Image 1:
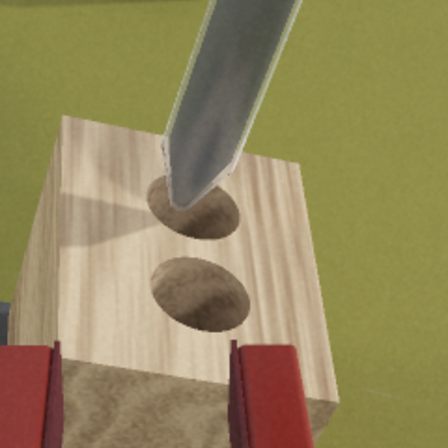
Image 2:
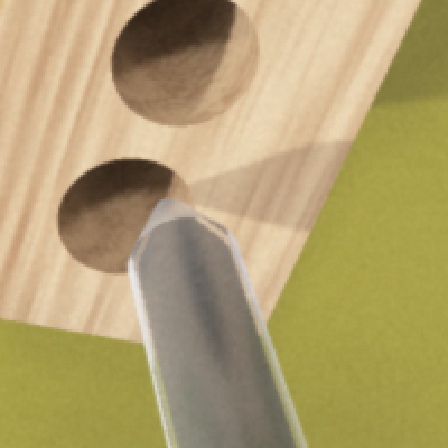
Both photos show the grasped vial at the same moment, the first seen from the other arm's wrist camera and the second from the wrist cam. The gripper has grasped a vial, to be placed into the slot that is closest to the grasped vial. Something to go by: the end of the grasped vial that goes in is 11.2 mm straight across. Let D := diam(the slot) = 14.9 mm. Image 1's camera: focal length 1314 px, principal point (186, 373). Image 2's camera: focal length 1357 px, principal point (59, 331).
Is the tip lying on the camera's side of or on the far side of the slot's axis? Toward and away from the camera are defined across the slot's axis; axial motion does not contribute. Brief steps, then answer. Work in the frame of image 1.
Image 1: tip at (179, 205), slot at (193, 206)
Image 2: tip at (168, 208), slot at (125, 217)
Let g be the gap along the axis, d the offset away from image 1's camera, and s the offset to the right in image 1
s ≈ -2.0 mm
In image 1 it looks -0.7 mm out along the axis: 0.79 g + 0.61 d = -0.7
In image 2 it looks 4.6 mm across the axis (right is positive): -0.71 d - 0.7 s = 4.6
Solving: g = 2.6 mm, d = -4.5 mm
Final answer: camera's side
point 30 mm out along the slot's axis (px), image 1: (256, 42)
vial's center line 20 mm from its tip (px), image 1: (219, 97)
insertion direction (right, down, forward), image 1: [-0.28, 0.66, 0.70]
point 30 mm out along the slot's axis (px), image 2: (169, 401)
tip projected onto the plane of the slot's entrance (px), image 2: (164, 195)
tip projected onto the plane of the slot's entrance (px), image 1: (174, 218)
